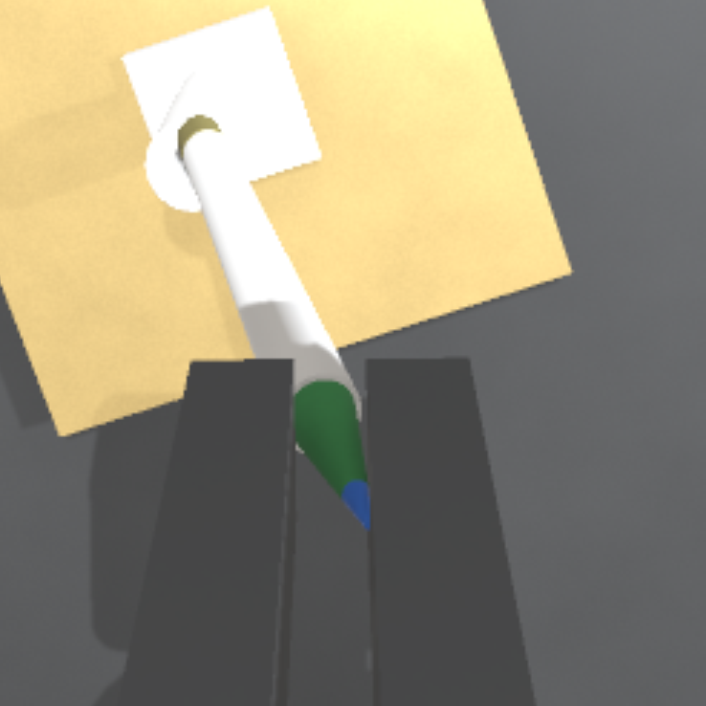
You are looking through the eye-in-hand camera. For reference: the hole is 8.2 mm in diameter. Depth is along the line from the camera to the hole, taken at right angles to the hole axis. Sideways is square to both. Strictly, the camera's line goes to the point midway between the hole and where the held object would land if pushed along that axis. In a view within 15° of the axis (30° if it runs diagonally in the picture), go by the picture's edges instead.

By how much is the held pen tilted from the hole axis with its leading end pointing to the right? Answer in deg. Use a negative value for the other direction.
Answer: -12.4

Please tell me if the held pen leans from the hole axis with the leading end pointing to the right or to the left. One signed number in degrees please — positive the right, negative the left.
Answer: -12.4

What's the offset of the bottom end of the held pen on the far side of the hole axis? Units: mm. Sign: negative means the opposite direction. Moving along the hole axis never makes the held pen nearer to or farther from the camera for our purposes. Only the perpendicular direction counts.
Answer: -8.0

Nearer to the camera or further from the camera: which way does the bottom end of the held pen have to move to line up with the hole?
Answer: further

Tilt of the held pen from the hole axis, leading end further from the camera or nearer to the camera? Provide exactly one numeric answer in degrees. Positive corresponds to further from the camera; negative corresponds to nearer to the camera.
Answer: 6.9

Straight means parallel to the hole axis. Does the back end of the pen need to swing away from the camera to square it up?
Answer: Yes
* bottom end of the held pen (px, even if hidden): [198, 135]
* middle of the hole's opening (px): [193, 166]
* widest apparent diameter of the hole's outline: 47 px
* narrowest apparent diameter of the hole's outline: 45 px
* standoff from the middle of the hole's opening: 7.1 mm
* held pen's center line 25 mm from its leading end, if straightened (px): [177, 189]
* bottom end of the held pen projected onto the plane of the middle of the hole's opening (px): [203, 122]
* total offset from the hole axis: 8.1 mm
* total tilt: 14.2°
